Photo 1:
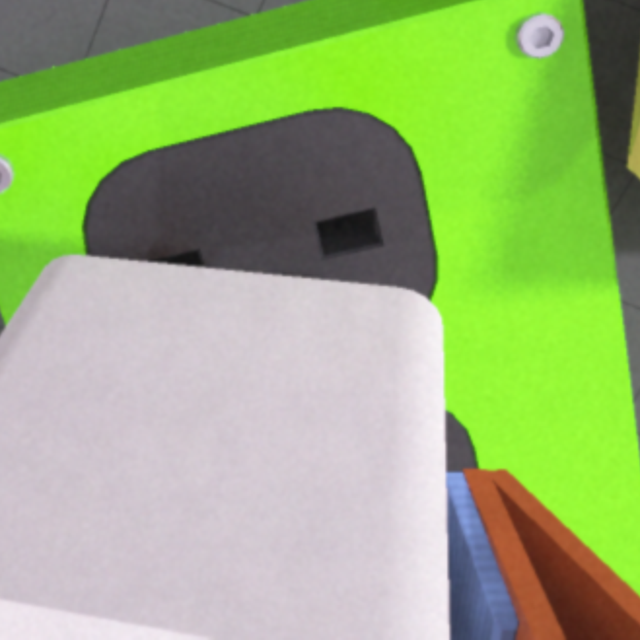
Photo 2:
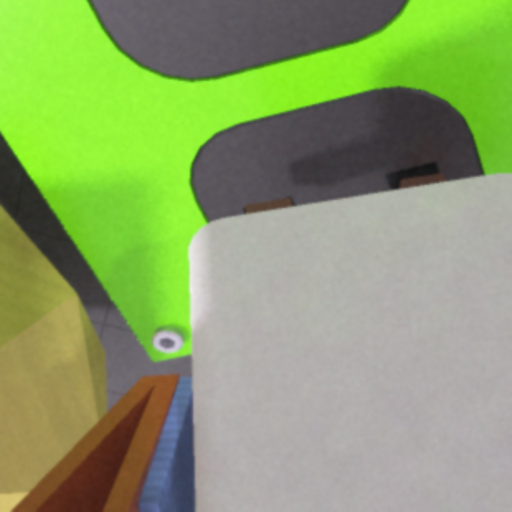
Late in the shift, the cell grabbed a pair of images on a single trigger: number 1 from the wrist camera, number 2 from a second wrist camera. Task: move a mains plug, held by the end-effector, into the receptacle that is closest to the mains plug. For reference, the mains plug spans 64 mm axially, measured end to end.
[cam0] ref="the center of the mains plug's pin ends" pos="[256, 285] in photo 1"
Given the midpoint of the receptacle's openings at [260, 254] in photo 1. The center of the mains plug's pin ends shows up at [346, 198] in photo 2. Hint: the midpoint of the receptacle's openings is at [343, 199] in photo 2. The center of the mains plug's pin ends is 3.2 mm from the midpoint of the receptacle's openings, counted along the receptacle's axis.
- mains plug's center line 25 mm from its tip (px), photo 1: [219, 414]
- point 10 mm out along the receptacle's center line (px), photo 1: [267, 293]
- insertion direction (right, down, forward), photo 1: [0.03, -0.37, 0.93]
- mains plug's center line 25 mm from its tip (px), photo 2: [382, 315]
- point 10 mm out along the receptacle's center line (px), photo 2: [340, 244]
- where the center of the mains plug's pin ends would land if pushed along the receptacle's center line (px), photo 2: [347, 184]
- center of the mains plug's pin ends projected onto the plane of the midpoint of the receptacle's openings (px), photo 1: [254, 273]
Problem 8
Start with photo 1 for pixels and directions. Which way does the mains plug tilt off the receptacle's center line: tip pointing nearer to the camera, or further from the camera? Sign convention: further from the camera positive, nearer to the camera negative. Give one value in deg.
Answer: -2
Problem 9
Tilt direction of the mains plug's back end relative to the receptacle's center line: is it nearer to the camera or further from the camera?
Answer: further
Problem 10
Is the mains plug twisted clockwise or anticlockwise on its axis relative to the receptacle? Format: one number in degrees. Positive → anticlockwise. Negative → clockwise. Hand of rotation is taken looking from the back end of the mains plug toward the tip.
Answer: -14
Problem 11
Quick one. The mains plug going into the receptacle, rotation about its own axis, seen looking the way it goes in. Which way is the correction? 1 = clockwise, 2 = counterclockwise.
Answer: 2
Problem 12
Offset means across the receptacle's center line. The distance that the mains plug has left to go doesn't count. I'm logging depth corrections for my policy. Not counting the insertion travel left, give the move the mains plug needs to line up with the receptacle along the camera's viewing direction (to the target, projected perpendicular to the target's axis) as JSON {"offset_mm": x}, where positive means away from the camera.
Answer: {"offset_mm": -2.5}
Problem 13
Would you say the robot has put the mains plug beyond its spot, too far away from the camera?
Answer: Yes
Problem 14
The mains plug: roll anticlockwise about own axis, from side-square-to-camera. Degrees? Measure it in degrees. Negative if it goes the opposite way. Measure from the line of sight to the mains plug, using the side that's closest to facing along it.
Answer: 13
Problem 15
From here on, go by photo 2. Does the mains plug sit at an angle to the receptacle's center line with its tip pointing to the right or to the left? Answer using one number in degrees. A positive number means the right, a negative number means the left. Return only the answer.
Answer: -12
